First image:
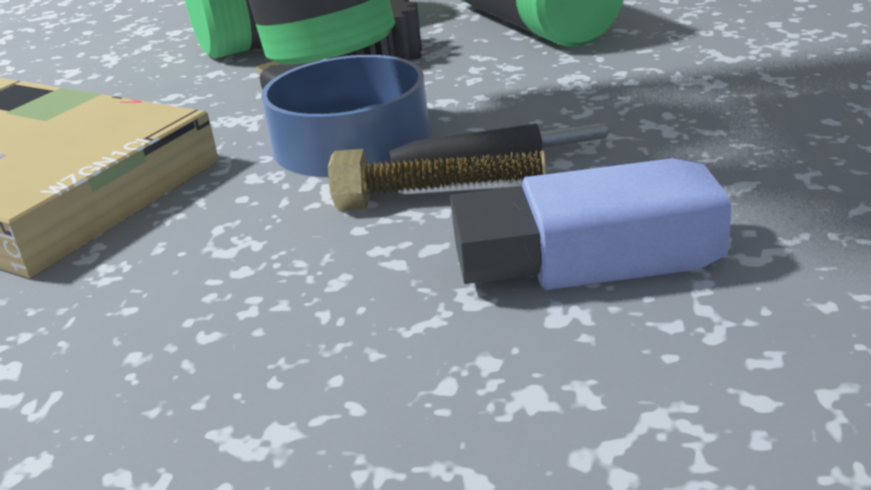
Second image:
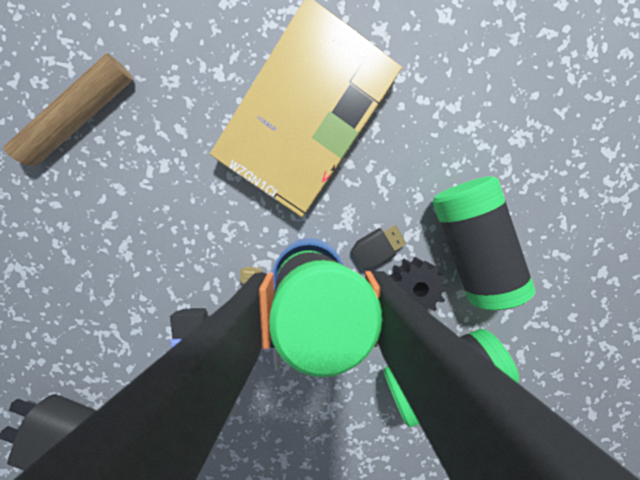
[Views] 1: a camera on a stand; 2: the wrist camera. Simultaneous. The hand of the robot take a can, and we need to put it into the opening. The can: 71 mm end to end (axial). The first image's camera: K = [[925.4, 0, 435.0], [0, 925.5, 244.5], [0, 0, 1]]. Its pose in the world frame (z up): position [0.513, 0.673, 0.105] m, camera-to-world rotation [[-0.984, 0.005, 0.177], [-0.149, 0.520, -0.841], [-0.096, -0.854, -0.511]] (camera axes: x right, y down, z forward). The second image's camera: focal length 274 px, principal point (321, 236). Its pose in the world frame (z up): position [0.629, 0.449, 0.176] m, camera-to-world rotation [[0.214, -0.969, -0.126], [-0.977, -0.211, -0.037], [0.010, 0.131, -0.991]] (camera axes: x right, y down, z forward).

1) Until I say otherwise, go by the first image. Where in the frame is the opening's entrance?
(342, 83)
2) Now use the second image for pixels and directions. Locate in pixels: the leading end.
(308, 282)
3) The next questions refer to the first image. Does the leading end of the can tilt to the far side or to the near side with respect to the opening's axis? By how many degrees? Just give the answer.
Near side, 8°
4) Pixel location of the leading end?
(332, 45)
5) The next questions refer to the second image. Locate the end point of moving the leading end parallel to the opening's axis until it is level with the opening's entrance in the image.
(308, 276)
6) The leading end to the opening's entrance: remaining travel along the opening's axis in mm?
10.8 mm
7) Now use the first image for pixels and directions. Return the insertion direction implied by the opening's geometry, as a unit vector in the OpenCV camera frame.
[0.10, 0.85, 0.51]
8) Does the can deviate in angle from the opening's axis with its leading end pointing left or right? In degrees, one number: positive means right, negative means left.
6
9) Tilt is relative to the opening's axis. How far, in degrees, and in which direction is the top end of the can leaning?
6° to the left
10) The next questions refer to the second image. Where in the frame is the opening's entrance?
(308, 278)
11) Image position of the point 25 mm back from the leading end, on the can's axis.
(312, 291)
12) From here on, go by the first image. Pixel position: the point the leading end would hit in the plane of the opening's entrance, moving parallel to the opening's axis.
(338, 84)
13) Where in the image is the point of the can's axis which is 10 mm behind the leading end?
(322, 7)
